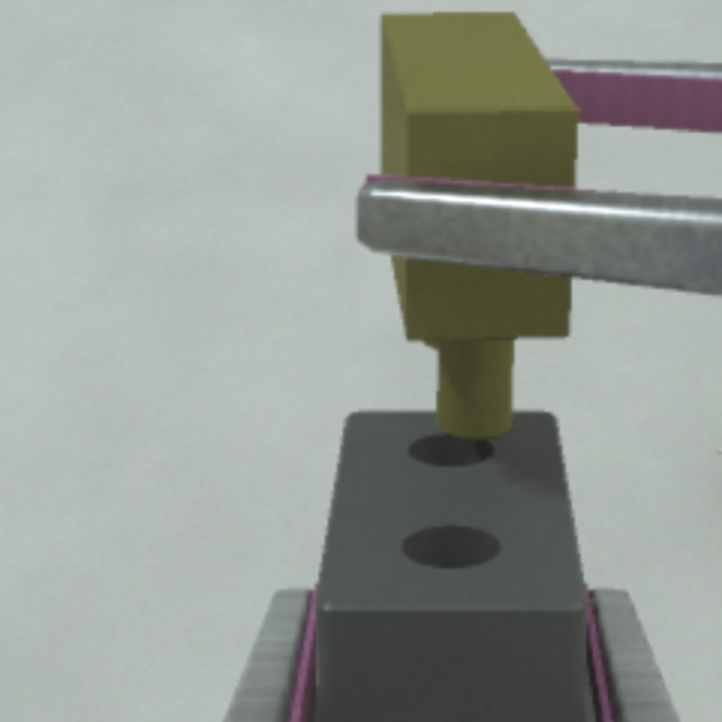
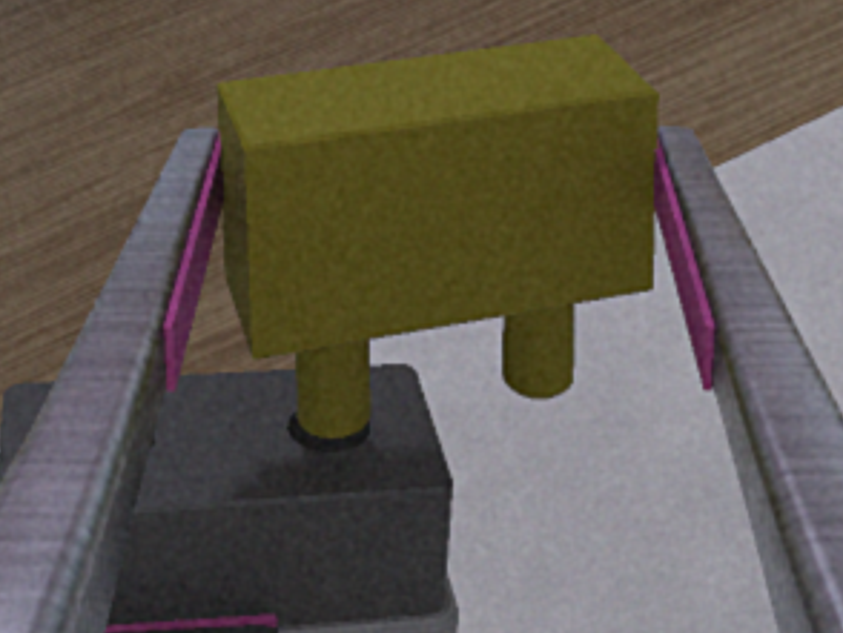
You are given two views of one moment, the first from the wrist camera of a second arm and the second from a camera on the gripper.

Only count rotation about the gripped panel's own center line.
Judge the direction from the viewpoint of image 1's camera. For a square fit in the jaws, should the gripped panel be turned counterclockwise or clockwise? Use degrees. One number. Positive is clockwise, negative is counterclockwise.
+17

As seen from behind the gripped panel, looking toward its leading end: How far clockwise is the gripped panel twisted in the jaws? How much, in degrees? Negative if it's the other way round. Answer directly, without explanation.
-17
